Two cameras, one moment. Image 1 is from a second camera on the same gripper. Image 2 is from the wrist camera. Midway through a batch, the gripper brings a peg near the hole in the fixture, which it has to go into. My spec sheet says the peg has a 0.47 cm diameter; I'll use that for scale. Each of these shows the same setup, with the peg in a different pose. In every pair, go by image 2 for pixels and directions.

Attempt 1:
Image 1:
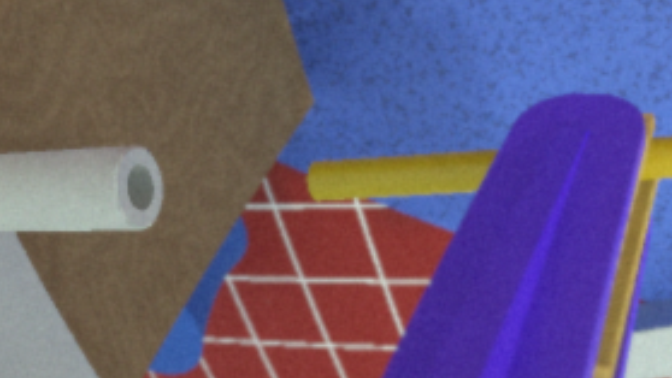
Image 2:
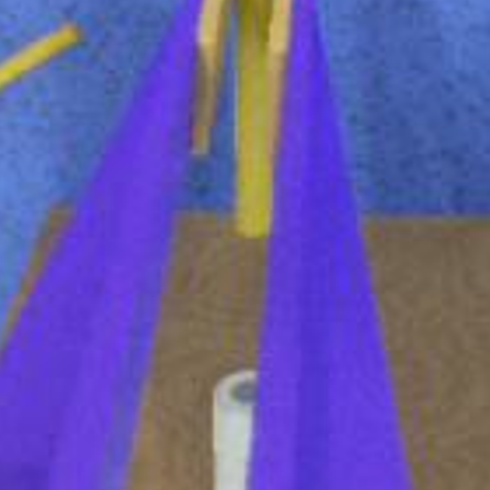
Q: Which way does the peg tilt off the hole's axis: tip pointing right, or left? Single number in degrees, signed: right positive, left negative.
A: 0

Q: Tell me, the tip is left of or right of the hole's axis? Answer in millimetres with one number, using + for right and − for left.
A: 0.3

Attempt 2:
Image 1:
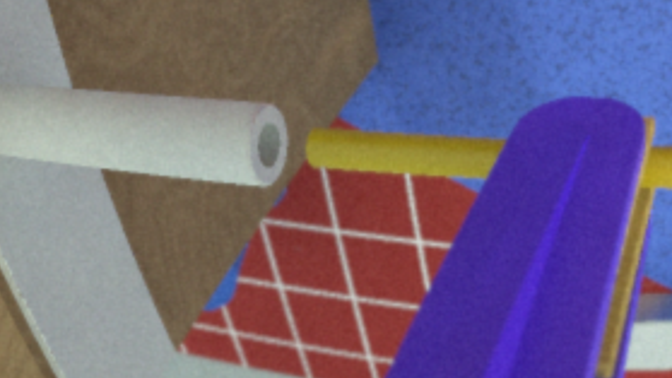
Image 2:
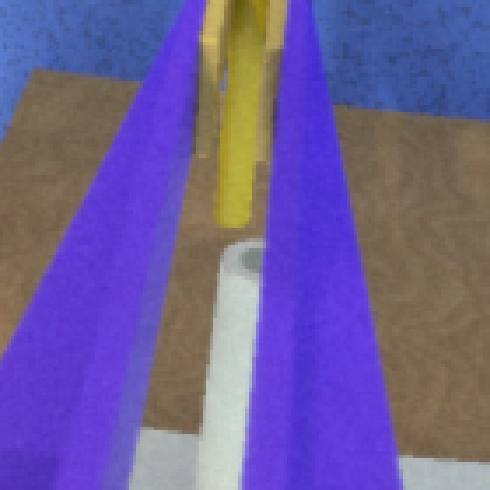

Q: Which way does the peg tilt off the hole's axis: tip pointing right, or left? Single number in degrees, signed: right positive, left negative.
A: 1

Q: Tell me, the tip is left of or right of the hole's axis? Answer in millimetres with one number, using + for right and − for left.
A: -4.6

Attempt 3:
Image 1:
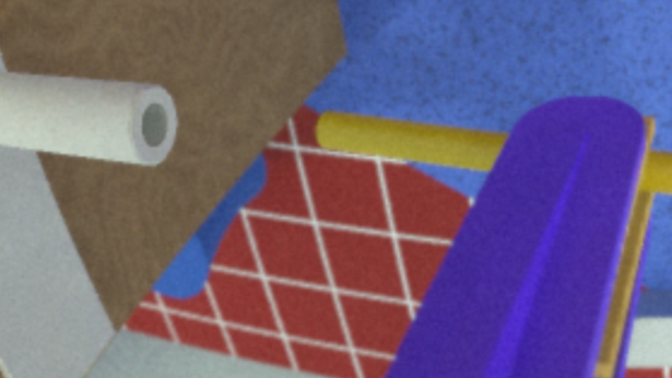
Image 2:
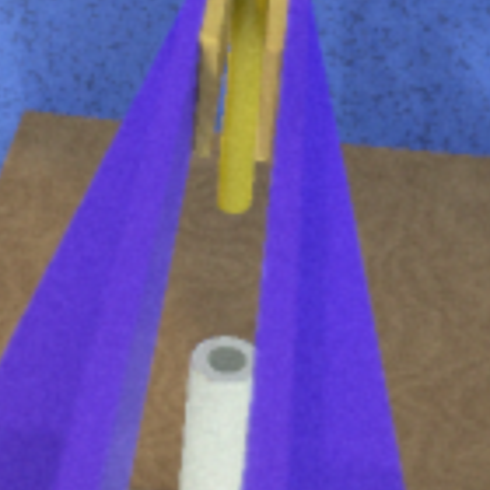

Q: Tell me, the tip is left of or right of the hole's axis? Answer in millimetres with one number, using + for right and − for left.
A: -1.2

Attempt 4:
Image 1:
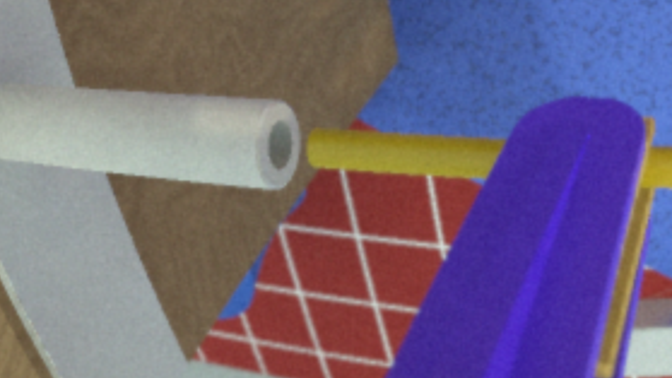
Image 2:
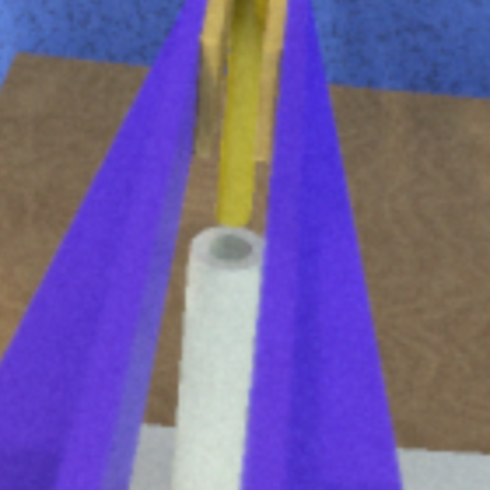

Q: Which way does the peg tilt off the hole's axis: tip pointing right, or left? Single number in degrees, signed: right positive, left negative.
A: 0

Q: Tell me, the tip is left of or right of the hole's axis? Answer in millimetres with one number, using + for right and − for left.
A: 0.0
